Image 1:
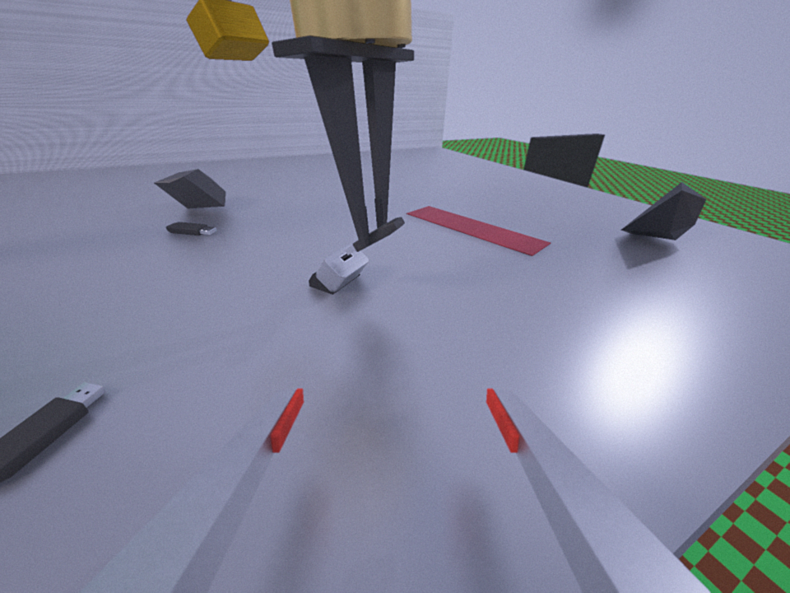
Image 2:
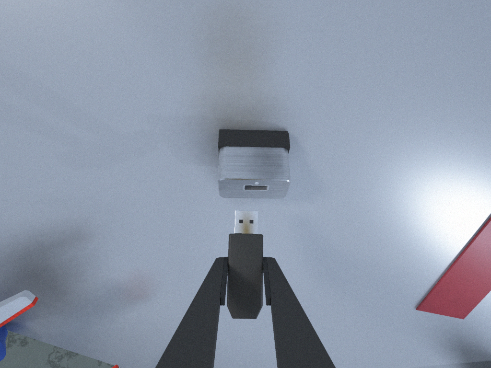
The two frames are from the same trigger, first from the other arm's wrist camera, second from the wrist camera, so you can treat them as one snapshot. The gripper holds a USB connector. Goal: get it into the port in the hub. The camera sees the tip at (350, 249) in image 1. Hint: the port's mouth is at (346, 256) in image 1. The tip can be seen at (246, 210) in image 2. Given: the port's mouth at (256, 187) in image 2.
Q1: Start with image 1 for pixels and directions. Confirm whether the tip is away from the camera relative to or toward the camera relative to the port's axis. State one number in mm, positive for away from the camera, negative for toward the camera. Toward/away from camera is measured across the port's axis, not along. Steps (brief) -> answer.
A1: Image 1: tip at (350, 249), port at (346, 256)
Image 2: tip at (246, 210), port at (256, 187)
Let g be the gap along the axis, d the offset away from image 1's camera, and s the offset to the right in image 1
s ≈ -0.6 mm
In image 1 it looks 6.3 mm out along the axis: 0.74 g + 0.67 d = 6.3
In image 2 it looks -5.2 mm across the axis (right is positive): 0.98 d + 0.21 s = -5.2
Solving: g = 13.2 mm, d = -5.2 mm
Answer: -5.2
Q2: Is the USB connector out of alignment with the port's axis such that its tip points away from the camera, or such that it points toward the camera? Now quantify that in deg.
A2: away, 6°
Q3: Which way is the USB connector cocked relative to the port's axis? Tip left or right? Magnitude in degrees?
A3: left, 19°
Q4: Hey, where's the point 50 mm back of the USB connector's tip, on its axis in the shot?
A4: (396, 224)
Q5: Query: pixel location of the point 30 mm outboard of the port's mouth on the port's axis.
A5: (363, 232)
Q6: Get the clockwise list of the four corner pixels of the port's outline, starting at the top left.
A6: (339, 257), (349, 251), (353, 256), (344, 261)
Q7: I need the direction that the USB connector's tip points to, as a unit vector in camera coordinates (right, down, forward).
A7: [-0.72, 0.26, 0.65]
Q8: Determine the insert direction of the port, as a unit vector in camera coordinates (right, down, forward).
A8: [-0.51, 0.53, 0.67]
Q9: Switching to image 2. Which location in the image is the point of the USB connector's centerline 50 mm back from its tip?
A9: (244, 312)
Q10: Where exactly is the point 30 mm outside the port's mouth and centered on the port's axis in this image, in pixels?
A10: (257, 241)
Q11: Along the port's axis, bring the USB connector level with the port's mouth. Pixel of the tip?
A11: (246, 188)
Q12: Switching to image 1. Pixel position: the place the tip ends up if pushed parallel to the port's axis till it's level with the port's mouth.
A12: (343, 259)
